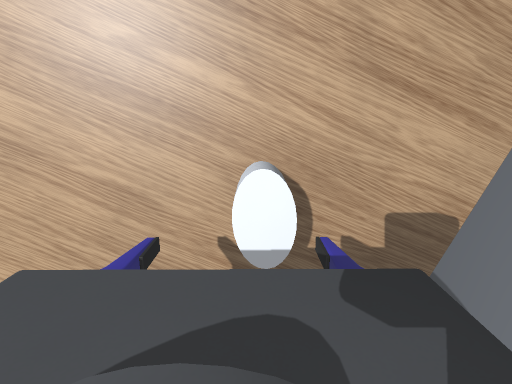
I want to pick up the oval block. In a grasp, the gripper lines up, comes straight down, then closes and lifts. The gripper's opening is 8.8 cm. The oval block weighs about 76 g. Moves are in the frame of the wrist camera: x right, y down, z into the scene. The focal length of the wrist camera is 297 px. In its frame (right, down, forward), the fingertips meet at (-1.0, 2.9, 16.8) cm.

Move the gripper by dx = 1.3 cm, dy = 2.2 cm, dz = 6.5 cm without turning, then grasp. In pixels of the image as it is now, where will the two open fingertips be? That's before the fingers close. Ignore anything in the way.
(203, 257) and (315, 256)

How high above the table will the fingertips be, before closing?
0.8 cm

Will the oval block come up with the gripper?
No.

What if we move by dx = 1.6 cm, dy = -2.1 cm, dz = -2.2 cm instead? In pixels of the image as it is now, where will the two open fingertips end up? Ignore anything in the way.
(177, 209) and (356, 208)

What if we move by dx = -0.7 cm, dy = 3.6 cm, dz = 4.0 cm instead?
(168, 285) and (294, 285)
